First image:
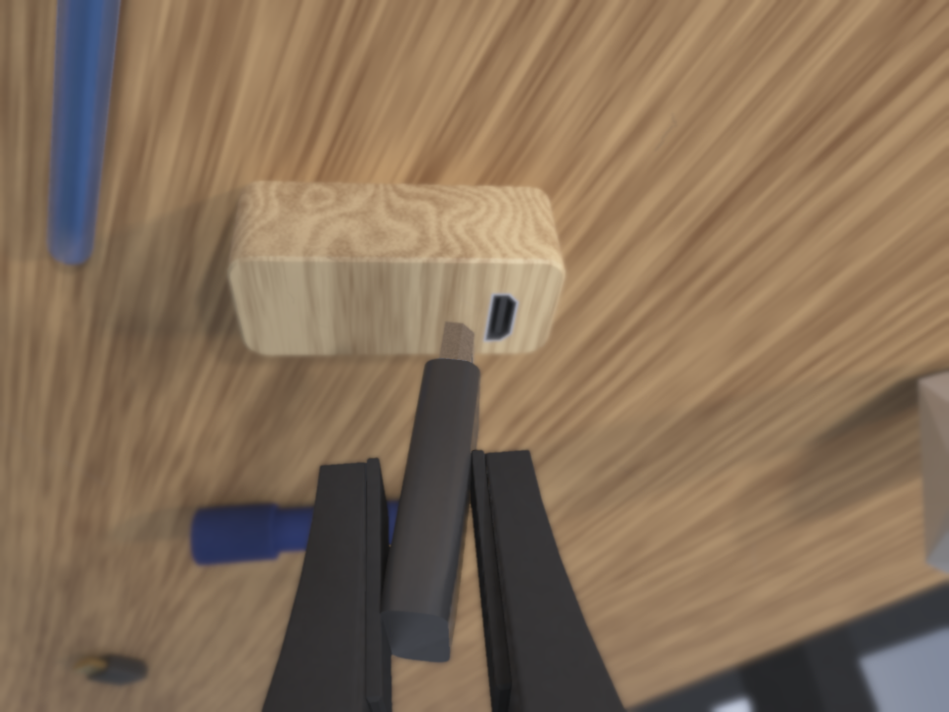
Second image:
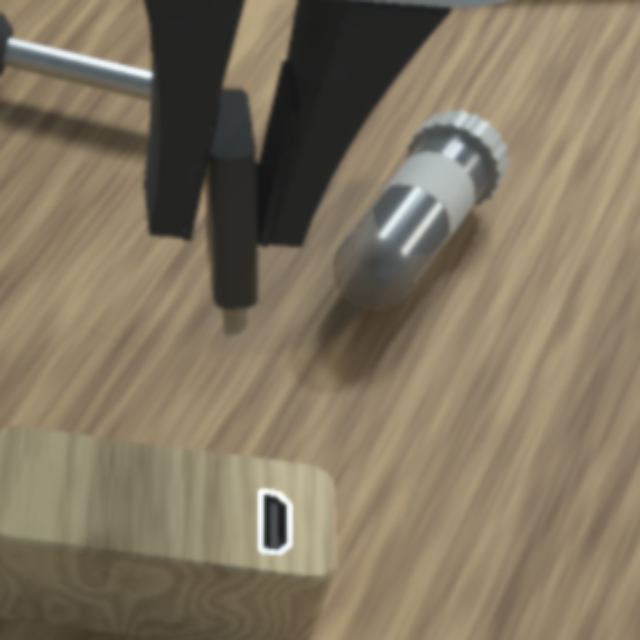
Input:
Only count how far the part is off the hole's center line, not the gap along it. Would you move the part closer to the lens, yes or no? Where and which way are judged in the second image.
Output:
Yes
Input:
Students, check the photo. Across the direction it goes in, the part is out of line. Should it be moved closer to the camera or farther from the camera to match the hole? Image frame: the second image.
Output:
Closer
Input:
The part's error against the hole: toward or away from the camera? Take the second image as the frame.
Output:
Away
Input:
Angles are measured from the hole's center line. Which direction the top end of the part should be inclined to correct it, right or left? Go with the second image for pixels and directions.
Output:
It should be inclined to the right.
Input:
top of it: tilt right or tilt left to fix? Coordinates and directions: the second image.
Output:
right
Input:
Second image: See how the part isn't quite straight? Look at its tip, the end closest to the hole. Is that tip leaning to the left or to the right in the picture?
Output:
Right
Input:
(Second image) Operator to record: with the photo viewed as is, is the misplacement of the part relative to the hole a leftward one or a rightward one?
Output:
Leftward
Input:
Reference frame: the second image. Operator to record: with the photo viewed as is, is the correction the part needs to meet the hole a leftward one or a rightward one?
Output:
Rightward
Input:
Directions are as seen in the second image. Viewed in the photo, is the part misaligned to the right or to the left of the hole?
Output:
Left
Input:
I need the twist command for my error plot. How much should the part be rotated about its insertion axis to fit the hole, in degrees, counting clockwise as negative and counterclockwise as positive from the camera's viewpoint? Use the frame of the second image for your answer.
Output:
-5°
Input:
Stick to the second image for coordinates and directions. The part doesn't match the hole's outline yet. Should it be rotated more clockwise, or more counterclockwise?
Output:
It should be rotated more clockwise.
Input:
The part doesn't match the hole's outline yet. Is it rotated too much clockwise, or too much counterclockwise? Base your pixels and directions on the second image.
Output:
It's rotated too much counterclockwise.
